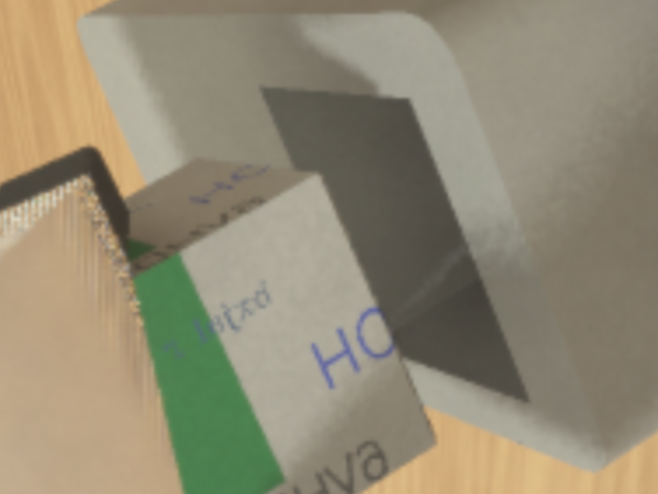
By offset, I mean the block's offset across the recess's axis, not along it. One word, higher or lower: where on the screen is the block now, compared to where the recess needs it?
lower
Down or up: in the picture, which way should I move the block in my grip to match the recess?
up
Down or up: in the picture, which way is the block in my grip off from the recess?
down
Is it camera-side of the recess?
Yes.
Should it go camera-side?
No.
